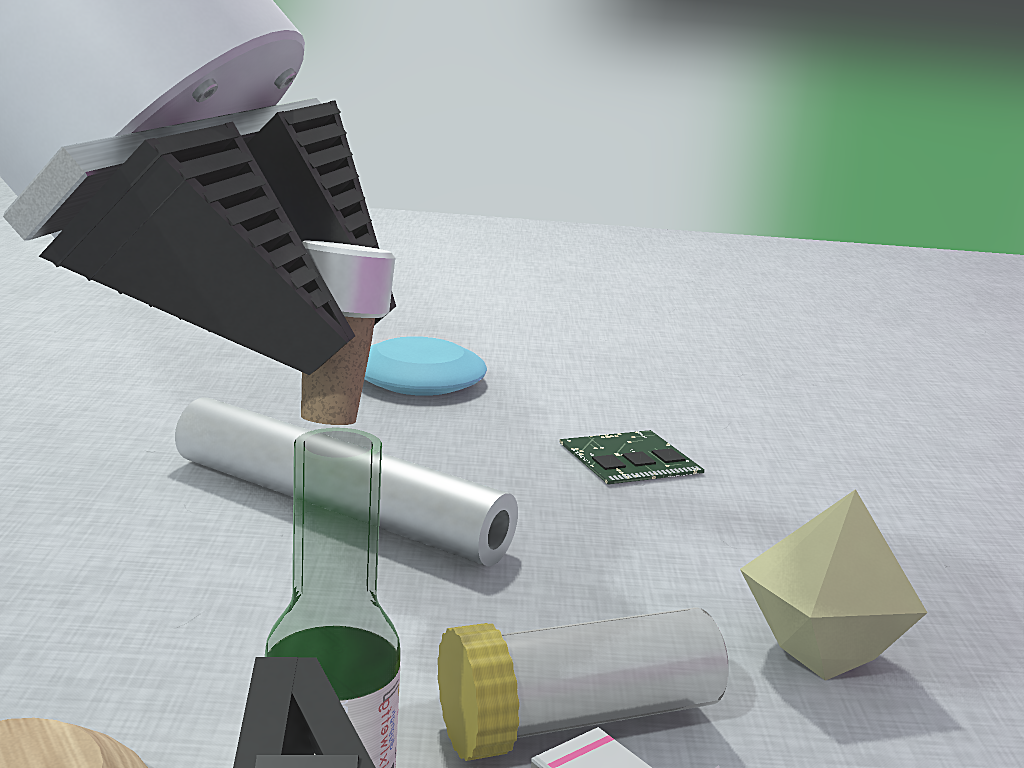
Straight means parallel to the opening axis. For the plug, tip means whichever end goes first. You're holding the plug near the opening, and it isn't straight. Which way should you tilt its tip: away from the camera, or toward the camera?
away

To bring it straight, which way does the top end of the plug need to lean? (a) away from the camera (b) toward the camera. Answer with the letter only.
b

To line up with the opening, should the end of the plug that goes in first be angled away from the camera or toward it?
away

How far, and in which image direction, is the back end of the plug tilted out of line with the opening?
5° to the right

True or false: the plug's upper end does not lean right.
false

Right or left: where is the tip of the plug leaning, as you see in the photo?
left

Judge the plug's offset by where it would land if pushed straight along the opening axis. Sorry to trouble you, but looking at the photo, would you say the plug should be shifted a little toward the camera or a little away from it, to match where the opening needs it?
away

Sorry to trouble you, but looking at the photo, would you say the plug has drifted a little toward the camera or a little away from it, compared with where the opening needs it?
toward

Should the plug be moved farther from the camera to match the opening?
Yes

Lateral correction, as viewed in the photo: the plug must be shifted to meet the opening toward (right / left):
Right
